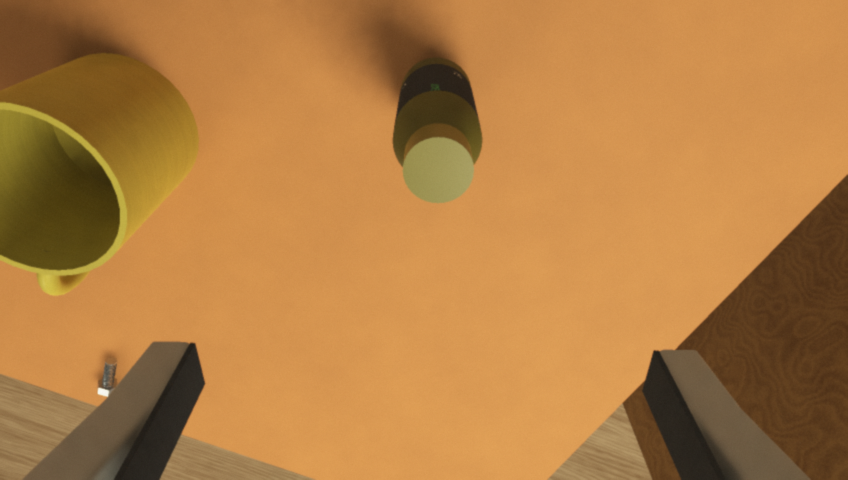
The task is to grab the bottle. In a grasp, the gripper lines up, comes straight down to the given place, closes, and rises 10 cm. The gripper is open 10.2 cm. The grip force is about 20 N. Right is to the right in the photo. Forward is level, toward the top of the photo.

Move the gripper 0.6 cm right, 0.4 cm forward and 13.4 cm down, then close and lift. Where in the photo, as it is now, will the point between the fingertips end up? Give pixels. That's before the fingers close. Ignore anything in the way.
(440, 142)

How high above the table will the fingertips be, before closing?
8.3 cm

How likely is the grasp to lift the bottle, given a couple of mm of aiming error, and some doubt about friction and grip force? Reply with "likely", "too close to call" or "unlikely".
likely

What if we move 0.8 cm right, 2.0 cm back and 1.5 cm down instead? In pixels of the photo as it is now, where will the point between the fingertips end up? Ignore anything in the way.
(454, 385)

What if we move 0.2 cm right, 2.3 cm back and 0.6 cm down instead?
(433, 419)

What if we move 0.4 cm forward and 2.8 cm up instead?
(422, 455)

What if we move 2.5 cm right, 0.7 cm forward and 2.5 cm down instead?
(522, 281)

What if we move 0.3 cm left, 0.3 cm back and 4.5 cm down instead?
(415, 270)

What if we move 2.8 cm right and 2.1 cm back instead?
(538, 432)

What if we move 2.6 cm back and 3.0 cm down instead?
(424, 363)
